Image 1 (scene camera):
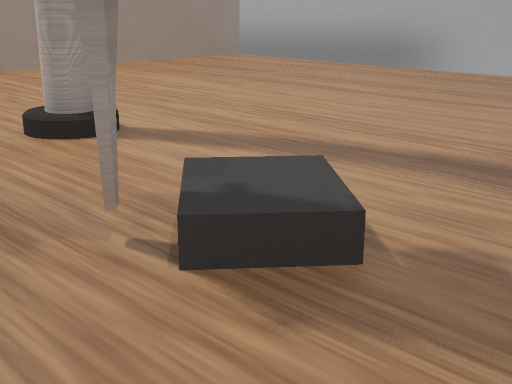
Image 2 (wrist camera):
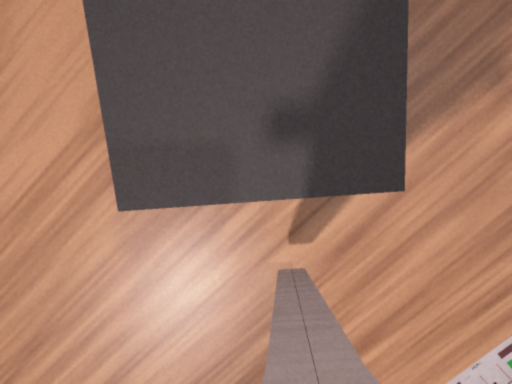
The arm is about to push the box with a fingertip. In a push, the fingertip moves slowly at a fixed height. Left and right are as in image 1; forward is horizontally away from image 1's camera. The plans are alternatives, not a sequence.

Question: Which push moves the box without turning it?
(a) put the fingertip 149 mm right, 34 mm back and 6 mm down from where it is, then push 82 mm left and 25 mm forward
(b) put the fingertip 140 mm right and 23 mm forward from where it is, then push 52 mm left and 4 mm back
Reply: (b)

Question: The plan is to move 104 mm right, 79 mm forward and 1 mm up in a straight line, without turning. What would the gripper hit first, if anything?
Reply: The box

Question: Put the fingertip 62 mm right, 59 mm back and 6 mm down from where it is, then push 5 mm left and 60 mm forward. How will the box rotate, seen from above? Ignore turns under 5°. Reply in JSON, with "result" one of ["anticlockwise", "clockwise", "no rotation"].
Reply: {"result": "clockwise"}
